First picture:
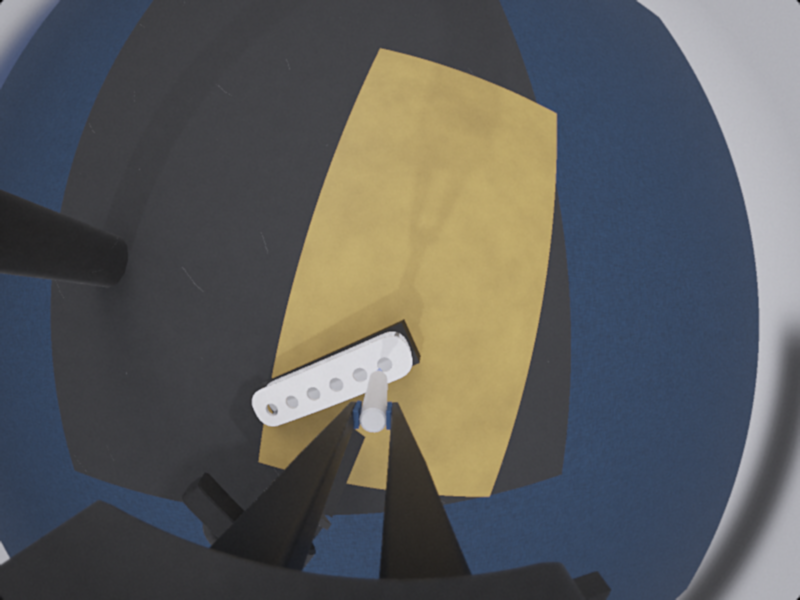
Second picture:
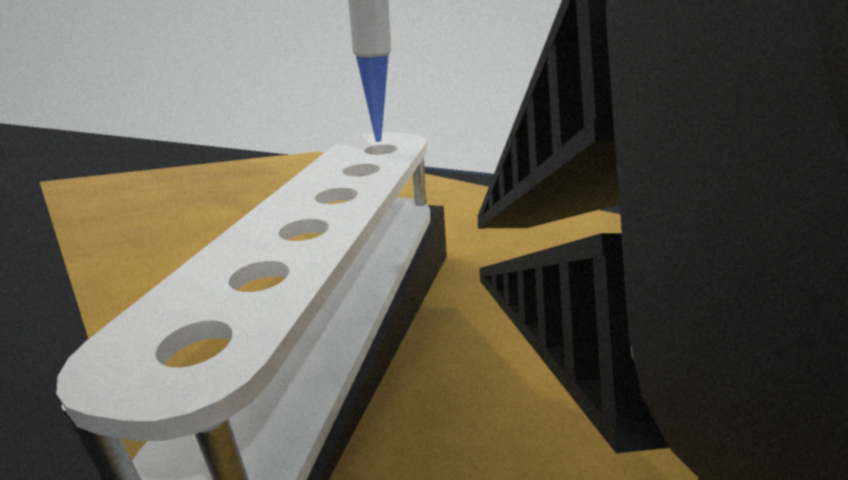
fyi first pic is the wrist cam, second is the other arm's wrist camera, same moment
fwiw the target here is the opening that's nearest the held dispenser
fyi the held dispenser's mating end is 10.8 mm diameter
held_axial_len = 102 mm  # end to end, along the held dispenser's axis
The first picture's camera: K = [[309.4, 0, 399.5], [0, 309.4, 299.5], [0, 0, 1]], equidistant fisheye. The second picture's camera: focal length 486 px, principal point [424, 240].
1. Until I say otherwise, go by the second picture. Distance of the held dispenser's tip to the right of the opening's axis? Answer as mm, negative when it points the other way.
-0.6

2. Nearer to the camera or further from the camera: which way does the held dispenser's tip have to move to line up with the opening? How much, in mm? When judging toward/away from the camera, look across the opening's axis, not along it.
4.6 mm further

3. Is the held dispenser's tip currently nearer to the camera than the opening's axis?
yes

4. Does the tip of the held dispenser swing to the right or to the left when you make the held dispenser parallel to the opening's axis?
right

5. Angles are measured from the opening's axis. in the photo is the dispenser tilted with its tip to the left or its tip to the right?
left
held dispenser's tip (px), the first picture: [379, 369]
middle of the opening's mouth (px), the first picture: [384, 364]
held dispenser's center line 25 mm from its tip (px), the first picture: [378, 377]
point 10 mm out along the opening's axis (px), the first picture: [384, 367]
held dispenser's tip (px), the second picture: [378, 141]
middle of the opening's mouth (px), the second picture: [380, 149]
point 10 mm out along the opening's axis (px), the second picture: [378, 121]
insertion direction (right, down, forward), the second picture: [0.05, 0.88, 0.47]
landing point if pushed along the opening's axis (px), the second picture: [379, 153]
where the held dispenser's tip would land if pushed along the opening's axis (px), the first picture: [379, 368]

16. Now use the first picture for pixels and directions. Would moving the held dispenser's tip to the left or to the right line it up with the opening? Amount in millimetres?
3.8 mm right

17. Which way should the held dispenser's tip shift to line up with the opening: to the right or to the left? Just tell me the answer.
right

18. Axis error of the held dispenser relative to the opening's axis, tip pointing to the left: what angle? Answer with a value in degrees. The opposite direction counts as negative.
2
